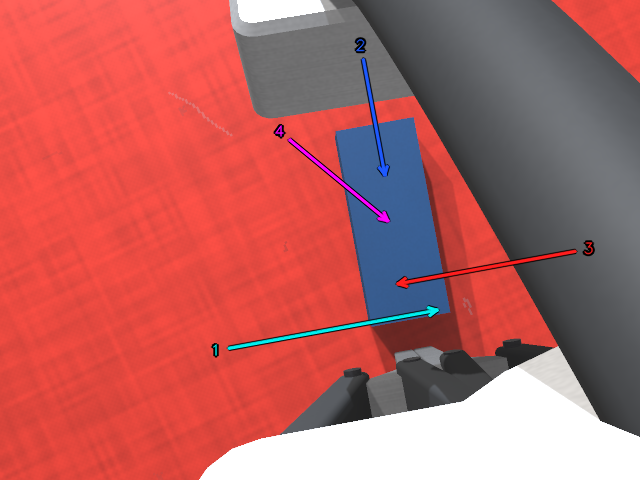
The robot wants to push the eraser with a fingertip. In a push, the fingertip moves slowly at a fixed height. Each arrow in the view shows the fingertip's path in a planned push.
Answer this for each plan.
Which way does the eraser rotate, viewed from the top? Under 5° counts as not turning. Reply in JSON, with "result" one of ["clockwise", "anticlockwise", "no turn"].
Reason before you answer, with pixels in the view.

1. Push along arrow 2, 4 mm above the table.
Center of mass: (390, 222)
Path: (363, 59) to (384, 174)
Looking along the push, its line passes 1 mm left of the center of mass.
That leaves almost no lever to turn it.
Answer: {"result": "no turn"}
